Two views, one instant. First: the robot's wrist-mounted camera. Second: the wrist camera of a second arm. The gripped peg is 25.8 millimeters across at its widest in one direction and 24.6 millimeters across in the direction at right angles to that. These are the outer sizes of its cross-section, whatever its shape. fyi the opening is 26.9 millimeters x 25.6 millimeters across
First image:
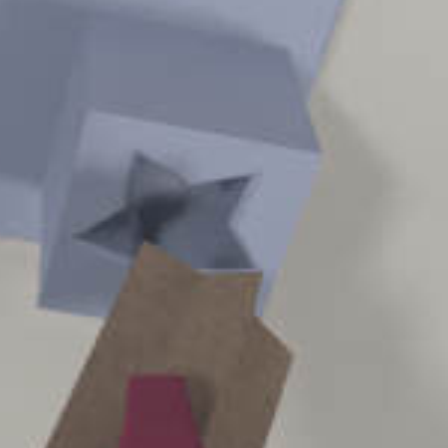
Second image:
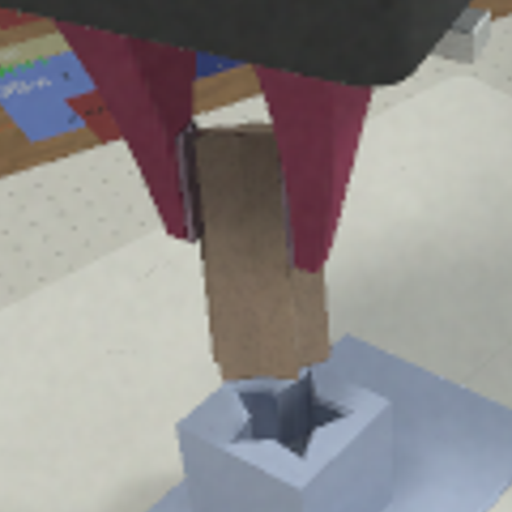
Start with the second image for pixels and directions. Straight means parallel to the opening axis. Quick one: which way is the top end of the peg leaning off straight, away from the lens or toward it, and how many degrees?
Away from the lens, 24.9°
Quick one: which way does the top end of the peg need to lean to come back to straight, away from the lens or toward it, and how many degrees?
Toward the lens, 24.9°
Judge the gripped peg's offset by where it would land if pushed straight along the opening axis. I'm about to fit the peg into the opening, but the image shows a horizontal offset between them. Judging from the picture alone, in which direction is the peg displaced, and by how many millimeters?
Left, 2.4 mm.
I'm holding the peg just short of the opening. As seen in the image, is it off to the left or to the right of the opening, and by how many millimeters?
To the left, 2.4 mm
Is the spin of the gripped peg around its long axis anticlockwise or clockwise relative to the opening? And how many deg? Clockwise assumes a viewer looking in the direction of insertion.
Anticlockwise, 13.1°
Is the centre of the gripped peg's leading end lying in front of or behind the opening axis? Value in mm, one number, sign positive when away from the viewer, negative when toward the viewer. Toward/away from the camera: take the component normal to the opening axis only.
-1.7
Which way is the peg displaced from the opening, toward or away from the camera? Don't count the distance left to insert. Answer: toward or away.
toward
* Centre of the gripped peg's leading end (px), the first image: [202, 307]
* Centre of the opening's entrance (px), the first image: [175, 233]
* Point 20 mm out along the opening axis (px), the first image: [185, 323]
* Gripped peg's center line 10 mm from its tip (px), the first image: [179, 365]
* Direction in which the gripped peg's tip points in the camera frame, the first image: [0.35, -0.64, 0.69]
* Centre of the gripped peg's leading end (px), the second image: [269, 367]
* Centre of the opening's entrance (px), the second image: [284, 413]
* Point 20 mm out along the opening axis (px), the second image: [277, 344]
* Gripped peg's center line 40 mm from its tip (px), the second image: [250, 178]
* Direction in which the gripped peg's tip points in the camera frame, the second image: [0.04, 0.92, 0.39]
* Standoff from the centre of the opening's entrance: 15.3 mm
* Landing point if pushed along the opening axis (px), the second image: [274, 419]
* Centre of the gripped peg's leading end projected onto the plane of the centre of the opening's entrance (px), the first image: [193, 240]
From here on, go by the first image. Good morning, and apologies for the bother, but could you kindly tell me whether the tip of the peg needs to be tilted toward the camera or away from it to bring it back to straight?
Away
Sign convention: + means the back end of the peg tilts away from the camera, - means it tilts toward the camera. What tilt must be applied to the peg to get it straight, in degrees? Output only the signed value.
-9.2
